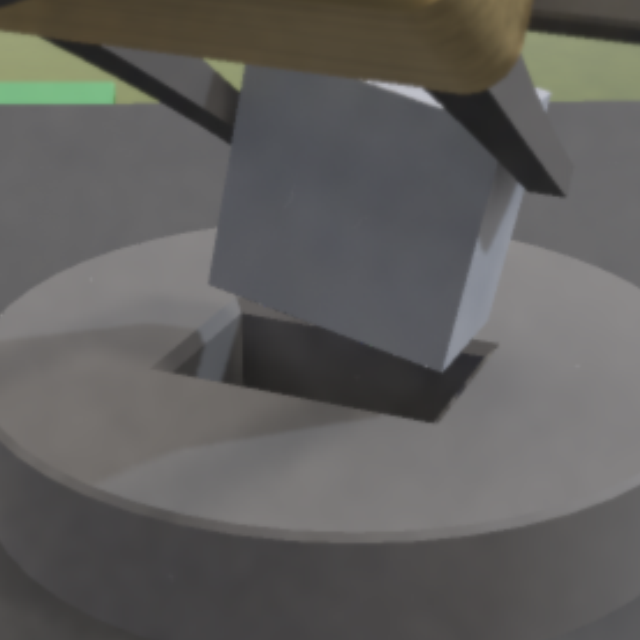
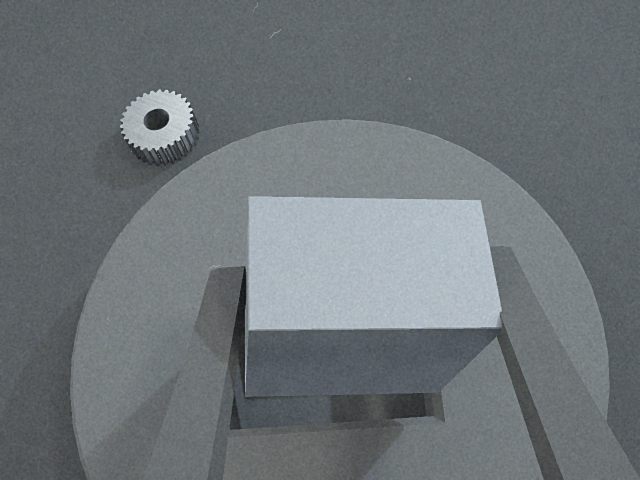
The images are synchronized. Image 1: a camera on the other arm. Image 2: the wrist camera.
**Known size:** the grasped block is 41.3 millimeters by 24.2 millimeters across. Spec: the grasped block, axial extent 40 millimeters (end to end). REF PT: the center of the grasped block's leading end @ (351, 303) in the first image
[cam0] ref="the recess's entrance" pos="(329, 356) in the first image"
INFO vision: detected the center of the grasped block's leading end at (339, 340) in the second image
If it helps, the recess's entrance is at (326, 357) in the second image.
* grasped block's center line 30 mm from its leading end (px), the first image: (389, 130)
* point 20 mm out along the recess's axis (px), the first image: (329, 243)
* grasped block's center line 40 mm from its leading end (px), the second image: (373, 260)
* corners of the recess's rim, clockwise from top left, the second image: (228, 305), (419, 290), (435, 414), (227, 428)
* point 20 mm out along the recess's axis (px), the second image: (320, 330)
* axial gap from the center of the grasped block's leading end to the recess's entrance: 9.8 mm
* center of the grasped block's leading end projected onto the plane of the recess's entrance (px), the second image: (341, 352)
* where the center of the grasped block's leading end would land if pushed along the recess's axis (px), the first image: (350, 357)

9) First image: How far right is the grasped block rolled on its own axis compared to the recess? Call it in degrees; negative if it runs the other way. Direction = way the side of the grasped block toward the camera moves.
0

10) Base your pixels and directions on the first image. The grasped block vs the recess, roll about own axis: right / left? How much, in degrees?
0 degrees

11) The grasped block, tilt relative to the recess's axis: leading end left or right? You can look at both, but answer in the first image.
left

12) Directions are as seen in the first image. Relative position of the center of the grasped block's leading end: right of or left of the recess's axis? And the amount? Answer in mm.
right, 3.6 mm

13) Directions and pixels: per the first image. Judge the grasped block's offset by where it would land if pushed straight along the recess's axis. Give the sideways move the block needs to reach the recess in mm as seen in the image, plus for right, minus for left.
-3.6 mm

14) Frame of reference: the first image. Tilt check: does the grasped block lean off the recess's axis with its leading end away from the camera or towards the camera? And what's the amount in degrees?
away, 3 degrees
